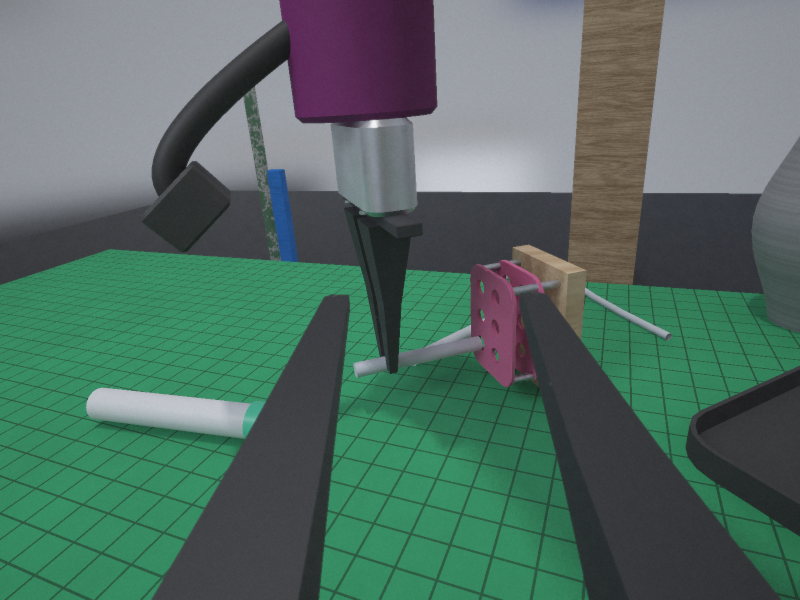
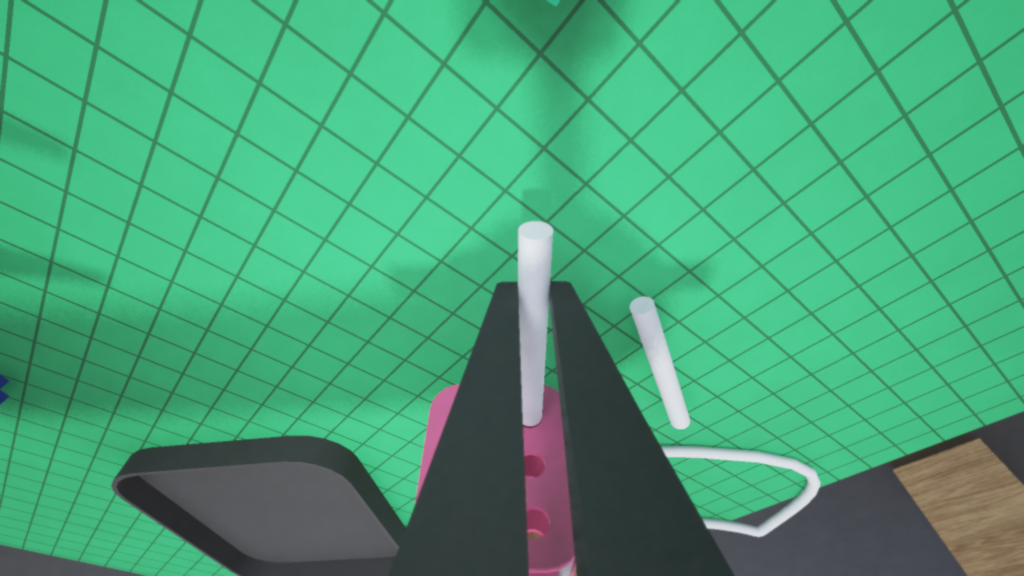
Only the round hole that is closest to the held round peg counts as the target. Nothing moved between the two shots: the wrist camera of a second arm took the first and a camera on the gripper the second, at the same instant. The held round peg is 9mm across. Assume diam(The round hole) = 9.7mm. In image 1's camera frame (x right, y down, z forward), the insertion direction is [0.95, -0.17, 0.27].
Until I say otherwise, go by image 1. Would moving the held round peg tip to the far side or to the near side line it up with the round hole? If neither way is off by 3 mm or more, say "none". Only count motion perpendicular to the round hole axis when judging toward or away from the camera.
none
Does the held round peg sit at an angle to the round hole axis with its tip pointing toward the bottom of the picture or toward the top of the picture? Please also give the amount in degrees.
0°
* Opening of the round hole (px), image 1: [480, 342]
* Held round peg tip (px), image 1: [479, 342]
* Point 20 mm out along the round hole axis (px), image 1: [452, 349]
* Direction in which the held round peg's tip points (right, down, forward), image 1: [0.95, -0.18, 0.27]
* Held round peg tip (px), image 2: [529, 415]
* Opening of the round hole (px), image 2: [529, 417]
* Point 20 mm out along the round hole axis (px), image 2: [530, 383]
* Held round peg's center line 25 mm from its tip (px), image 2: [531, 372]
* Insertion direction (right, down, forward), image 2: [0.02, 0.77, 0.63]
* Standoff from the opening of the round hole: 1.1 mm
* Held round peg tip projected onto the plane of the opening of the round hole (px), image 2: [529, 417]
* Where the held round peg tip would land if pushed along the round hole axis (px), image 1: [480, 342]
